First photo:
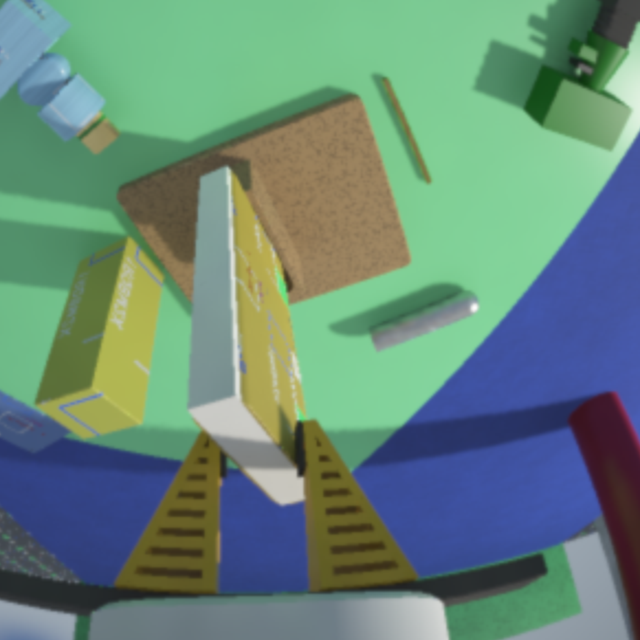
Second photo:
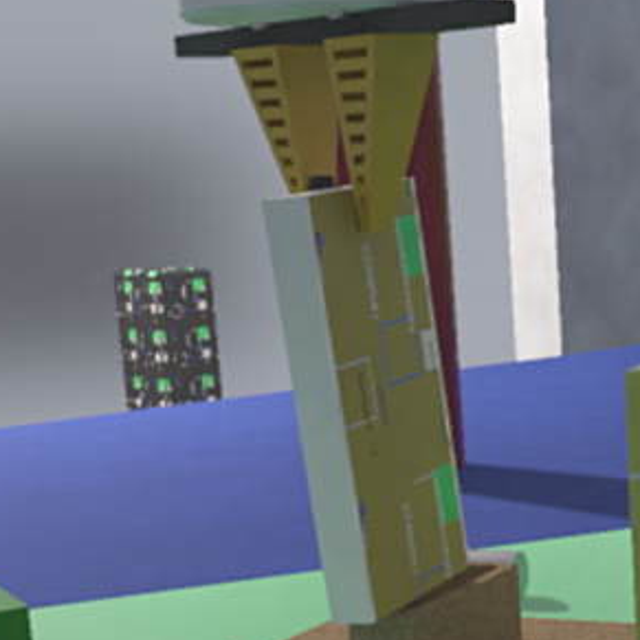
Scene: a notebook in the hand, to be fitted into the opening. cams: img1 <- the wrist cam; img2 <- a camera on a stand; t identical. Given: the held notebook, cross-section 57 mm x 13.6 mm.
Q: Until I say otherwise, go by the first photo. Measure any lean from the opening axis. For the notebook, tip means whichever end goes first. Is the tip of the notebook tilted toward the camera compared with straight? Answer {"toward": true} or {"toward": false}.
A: {"toward": false}
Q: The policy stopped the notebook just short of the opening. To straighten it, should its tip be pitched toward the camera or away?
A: Its tip should be pitched toward the camera.
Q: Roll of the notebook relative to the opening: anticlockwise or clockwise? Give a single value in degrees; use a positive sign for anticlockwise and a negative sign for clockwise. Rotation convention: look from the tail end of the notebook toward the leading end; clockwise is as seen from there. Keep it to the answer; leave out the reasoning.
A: 0
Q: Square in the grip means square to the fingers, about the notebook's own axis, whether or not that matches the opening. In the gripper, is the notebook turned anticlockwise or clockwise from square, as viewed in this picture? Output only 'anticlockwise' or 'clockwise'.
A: anticlockwise
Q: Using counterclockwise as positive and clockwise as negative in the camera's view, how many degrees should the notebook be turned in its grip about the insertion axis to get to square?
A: -25°
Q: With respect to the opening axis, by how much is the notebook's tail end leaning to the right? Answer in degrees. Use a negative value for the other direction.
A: 2
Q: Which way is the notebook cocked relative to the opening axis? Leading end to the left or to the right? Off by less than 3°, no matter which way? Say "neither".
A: neither
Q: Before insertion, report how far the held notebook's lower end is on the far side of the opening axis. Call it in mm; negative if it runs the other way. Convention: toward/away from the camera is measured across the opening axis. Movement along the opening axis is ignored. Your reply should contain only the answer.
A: -16
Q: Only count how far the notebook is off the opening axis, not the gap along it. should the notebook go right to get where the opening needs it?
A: yes
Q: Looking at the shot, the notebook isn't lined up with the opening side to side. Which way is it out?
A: Left
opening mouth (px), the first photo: (259, 252)
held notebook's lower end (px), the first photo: (244, 227)
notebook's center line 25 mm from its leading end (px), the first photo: (247, 264)
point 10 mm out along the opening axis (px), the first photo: (260, 268)
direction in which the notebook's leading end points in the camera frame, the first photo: [-0.04, -0.53, 0.84]
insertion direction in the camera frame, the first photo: [-0.01, -0.60, 0.80]
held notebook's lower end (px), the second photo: (404, 592)
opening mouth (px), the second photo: (436, 586)
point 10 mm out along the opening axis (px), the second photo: (434, 550)
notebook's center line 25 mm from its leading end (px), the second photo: (390, 502)
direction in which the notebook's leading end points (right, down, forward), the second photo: [0.11, 0.96, 0.24]
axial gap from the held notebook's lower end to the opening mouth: 2 mm
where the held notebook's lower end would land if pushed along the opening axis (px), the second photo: (405, 599)
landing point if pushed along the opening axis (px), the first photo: (244, 224)
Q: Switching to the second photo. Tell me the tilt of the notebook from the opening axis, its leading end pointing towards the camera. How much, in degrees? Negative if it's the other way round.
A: -1
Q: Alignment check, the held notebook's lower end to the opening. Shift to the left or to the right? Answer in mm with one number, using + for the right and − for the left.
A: 9
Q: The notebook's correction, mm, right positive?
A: 9 mm
